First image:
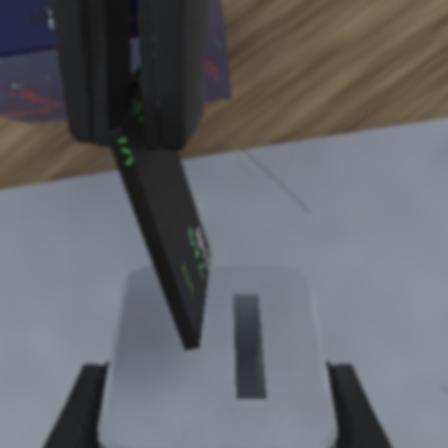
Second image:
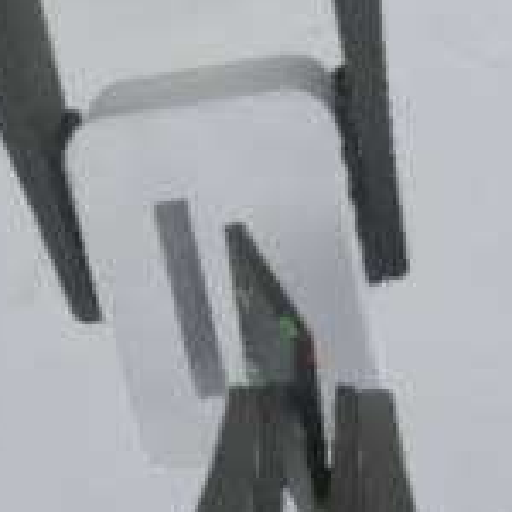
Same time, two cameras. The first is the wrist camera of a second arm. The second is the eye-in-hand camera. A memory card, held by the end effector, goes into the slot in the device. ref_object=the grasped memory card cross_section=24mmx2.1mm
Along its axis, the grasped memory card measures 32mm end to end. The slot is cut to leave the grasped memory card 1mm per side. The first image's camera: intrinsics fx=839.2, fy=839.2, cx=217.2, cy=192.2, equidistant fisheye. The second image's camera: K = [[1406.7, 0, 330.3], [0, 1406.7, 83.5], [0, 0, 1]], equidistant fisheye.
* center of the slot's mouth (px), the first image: [248, 342]
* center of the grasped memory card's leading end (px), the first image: [199, 299]
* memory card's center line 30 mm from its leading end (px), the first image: [134, 108]
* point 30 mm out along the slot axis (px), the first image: [252, 155]
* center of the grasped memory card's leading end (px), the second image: [246, 321]
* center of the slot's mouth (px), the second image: [191, 302]
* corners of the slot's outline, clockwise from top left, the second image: [151, 203], [186, 198], [230, 396], [197, 400]
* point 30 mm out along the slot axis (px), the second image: [161, 431]
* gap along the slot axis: 7.7 mm
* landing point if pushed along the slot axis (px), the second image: [251, 293]
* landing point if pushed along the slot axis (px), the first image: [200, 343]
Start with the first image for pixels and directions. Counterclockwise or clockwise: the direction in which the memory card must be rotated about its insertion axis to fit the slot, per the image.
counterclockwise
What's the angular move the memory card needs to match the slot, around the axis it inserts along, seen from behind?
3 degrees counterclockwise
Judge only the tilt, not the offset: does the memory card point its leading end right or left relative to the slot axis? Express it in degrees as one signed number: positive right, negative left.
16
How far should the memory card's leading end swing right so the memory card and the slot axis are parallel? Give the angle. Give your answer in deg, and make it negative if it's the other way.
-16
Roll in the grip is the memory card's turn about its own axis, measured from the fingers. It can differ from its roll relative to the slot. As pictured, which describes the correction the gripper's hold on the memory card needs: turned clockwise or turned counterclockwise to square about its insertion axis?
It needs to be turned clockwise.
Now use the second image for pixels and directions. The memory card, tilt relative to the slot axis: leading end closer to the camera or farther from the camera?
farther
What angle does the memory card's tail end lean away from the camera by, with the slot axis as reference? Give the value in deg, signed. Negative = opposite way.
-6
